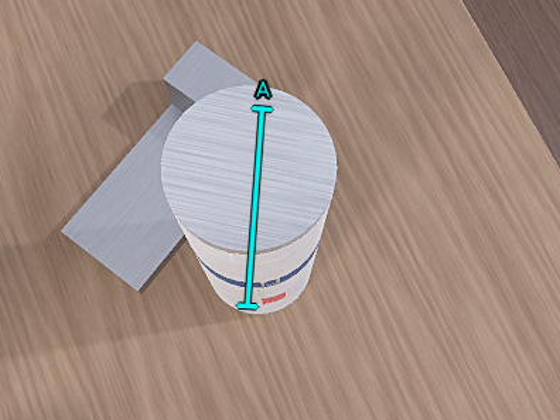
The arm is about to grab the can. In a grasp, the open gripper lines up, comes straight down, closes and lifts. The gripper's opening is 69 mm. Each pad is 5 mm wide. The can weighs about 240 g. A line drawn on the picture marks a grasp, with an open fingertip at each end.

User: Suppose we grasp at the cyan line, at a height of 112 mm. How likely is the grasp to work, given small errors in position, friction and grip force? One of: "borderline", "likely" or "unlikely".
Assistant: likely
